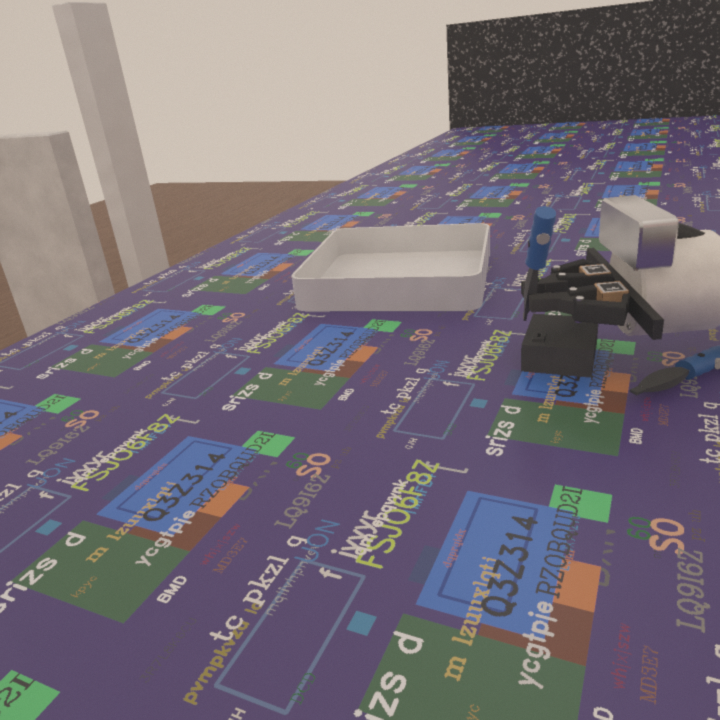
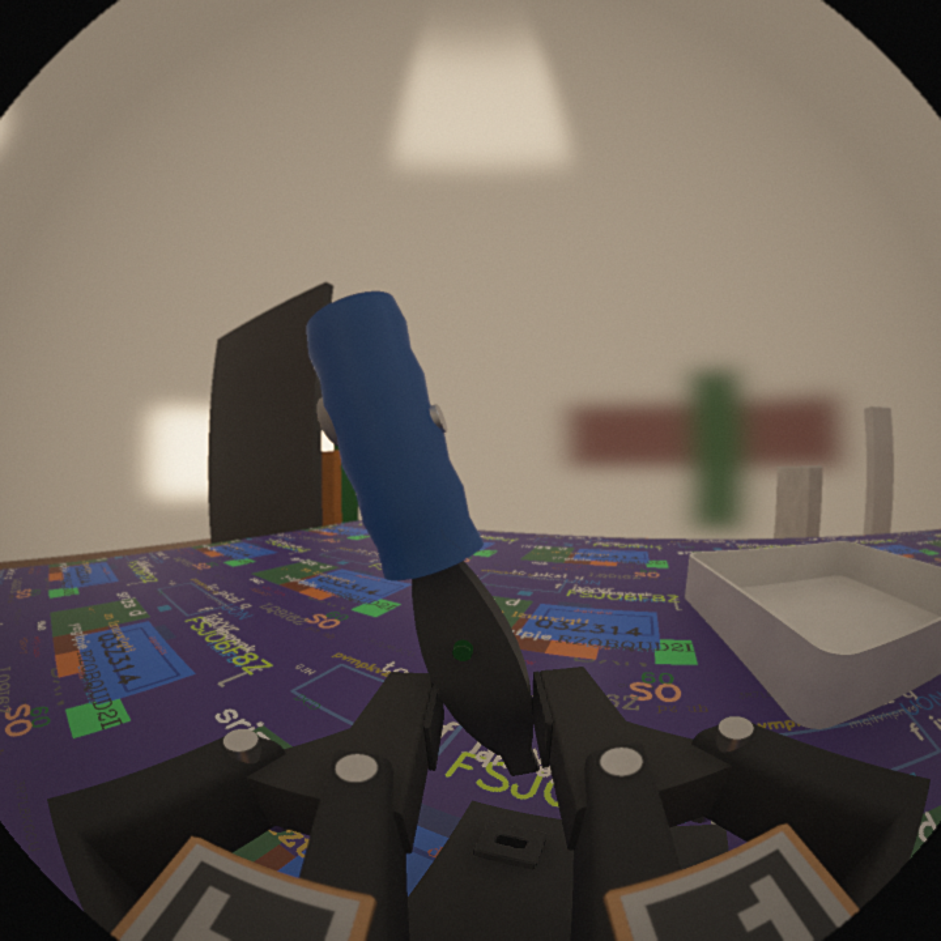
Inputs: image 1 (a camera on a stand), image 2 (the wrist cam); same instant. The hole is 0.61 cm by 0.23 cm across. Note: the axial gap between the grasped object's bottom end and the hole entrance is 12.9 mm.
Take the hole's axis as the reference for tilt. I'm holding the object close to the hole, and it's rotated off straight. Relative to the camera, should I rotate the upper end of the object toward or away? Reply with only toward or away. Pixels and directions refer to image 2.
away
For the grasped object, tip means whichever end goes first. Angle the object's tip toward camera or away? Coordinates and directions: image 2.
toward
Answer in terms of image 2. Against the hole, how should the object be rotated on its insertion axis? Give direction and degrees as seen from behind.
Clockwise 16°
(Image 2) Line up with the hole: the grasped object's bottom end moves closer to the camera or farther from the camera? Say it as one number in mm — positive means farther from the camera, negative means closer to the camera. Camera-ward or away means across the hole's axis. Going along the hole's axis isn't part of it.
-10
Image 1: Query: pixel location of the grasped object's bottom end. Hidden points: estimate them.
(524, 318)
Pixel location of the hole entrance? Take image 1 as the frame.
(539, 335)
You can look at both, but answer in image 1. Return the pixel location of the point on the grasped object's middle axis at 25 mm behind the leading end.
(530, 290)
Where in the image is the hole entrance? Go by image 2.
(511, 841)
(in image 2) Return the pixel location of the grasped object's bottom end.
(525, 770)
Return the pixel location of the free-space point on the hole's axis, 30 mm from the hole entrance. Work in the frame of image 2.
(522, 745)
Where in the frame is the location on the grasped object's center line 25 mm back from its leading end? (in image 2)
(485, 685)
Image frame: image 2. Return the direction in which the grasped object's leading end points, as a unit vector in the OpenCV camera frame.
[0.33, 0.94, 0.06]
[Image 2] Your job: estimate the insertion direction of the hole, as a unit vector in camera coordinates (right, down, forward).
[0.00, 1.00, 0.01]
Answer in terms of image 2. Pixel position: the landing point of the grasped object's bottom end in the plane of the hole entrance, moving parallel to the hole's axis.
(520, 806)
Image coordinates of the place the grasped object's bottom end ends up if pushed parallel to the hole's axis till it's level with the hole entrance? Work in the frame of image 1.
(524, 334)
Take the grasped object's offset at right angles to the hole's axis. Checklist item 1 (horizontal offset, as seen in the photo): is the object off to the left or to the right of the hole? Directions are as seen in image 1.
Left
